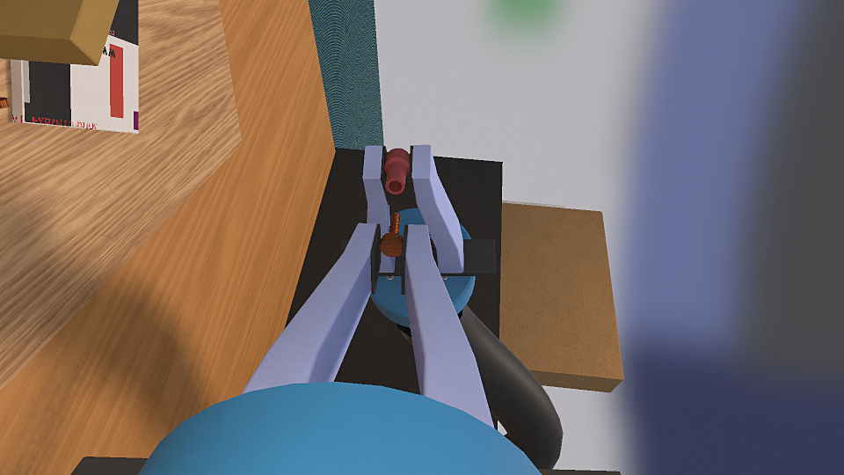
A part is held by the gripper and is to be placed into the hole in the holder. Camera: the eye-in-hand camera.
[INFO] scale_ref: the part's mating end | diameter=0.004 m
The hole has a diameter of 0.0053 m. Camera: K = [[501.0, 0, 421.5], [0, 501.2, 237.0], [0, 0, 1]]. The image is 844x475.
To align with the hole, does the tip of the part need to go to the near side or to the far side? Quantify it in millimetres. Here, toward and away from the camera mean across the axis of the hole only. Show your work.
Tip at [395, 216], hole at [395, 186]
Gap along the axis ≈ 0.1 mm
Pushed straight in, it lands at [395, 216]
Its miss has a component of 29.6 px to the far side
Scale that way ≈ 2.04 px/mm
Offset = 29.6 / 2.04 = 14.5 mm
Answer: Near side, 14.5 mm
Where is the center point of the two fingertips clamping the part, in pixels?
[392, 243]
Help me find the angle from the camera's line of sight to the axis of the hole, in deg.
32°
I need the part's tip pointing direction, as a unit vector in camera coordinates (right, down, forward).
[0.02, -0.61, 0.80]
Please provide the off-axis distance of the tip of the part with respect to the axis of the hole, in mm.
14.6 mm
